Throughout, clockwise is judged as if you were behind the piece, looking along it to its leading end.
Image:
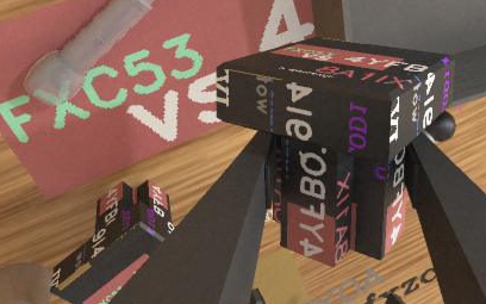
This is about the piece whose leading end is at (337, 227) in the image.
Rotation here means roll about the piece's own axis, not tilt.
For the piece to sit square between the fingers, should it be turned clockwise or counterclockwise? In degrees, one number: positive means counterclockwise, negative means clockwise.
30
